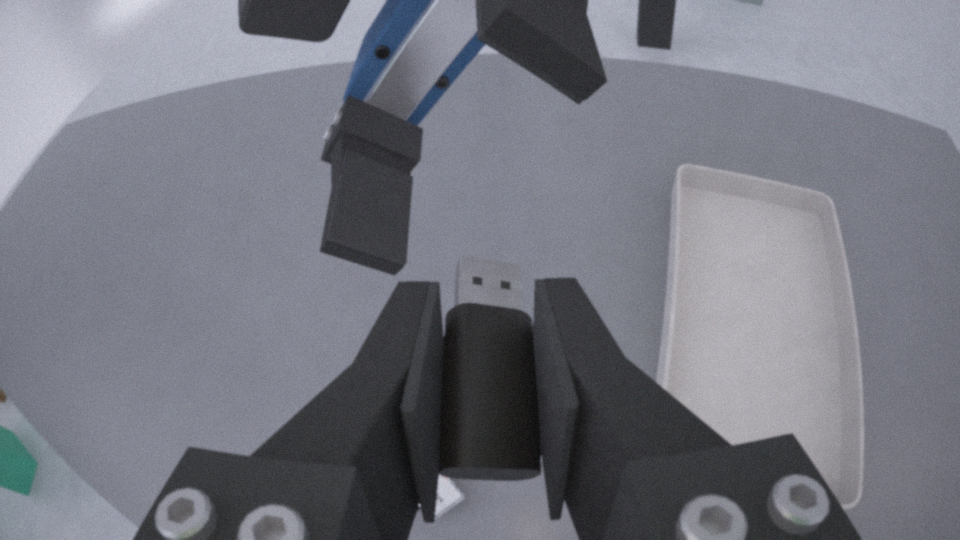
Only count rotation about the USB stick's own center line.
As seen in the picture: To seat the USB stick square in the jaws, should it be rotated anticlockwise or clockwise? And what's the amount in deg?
16 degrees anticlockwise

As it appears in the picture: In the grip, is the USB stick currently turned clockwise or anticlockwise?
clockwise
